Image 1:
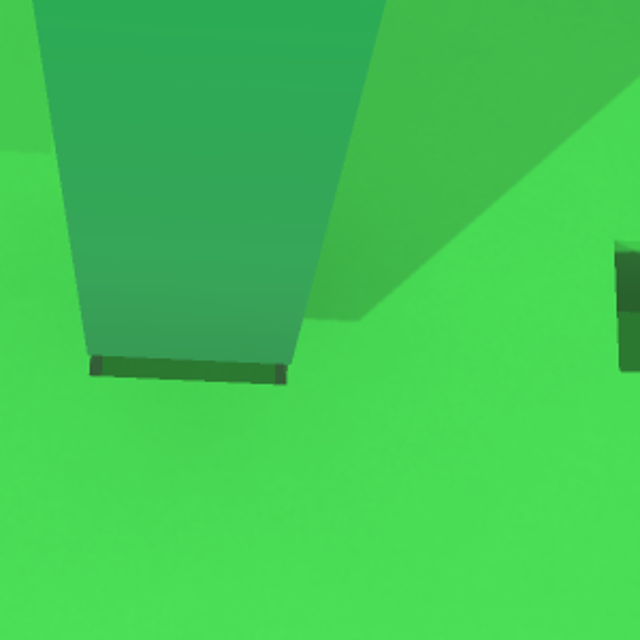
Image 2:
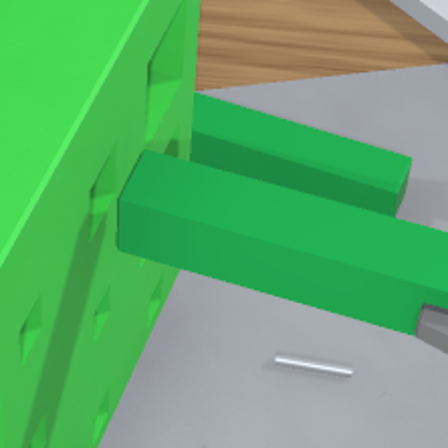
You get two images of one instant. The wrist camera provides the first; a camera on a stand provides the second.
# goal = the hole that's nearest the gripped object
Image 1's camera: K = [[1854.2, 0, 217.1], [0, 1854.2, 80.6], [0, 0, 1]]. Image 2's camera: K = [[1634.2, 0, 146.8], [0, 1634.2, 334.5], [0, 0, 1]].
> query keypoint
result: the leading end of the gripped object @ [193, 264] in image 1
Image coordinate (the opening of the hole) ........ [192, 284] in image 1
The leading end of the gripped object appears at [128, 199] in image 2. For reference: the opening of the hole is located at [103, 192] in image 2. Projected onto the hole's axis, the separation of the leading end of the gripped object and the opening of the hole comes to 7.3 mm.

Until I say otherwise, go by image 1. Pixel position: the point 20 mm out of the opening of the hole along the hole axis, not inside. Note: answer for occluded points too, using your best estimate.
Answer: [195, 225]

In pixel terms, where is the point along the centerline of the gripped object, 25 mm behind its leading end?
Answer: [198, 181]

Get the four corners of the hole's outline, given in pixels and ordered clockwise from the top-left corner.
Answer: [101, 188], [292, 197], [287, 385], [88, 375]

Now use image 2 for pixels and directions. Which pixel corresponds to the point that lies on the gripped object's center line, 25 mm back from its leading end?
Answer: [216, 224]

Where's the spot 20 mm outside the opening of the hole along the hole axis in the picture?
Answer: [173, 211]

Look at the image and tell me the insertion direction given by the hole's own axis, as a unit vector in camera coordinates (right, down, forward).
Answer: [-0.94, -0.28, 0.19]

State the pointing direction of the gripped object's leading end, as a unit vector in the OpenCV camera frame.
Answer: [-0.94, -0.28, 0.19]

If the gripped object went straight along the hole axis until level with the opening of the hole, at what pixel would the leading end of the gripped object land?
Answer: [103, 192]

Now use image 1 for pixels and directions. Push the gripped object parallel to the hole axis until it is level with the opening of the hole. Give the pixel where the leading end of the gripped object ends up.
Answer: [192, 284]

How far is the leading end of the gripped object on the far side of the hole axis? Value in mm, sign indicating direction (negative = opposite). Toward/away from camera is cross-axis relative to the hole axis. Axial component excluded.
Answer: 0.0

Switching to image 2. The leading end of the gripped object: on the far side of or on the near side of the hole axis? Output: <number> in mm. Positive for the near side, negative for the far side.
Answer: 0.0
